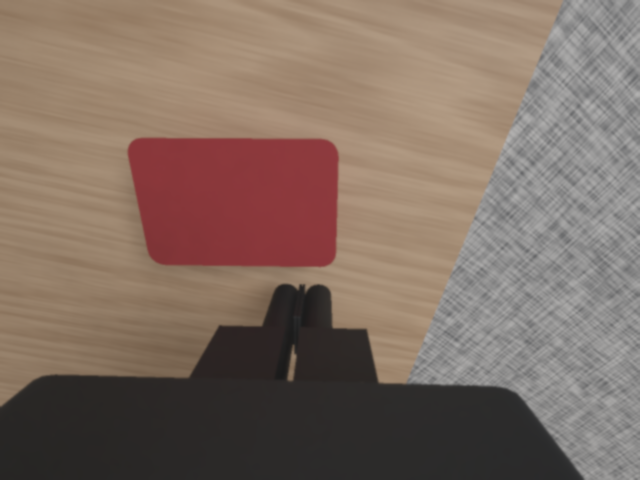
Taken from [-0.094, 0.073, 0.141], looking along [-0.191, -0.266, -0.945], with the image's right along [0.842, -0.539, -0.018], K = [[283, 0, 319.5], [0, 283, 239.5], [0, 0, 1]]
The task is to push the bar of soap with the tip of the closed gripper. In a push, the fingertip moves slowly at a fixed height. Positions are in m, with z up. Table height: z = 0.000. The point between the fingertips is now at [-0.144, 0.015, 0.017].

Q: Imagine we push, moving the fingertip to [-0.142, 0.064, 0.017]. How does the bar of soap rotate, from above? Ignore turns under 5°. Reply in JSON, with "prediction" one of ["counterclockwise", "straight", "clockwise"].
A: {"prediction": "straight"}
